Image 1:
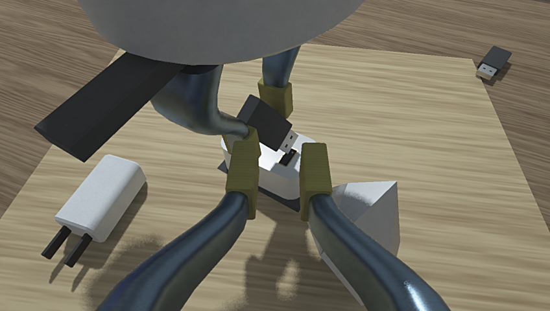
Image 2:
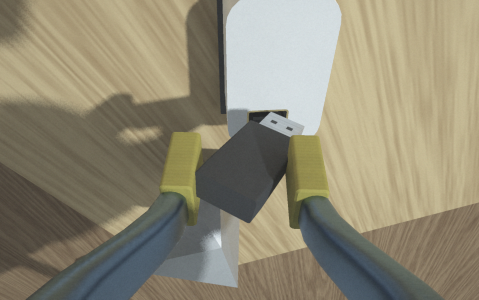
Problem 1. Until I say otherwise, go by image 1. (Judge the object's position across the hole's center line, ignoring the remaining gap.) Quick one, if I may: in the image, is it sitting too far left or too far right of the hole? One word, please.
right
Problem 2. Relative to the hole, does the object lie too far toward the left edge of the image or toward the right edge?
It lies too far toward the right edge.
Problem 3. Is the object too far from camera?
Yes
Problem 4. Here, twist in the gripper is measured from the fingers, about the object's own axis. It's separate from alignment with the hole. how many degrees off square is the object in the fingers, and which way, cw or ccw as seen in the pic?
13° cw
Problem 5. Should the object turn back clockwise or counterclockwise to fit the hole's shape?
counterclockwise
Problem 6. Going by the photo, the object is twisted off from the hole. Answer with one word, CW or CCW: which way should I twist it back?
CCW
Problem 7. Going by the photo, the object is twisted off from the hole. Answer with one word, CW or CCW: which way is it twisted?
CW
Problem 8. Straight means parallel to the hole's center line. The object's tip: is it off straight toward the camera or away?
Away, by 21°.
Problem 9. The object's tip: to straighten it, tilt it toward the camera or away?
Toward, by 21°.
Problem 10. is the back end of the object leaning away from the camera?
no
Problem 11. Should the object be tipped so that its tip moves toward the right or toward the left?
Its tip should move toward the left.
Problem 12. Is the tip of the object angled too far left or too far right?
Too far right
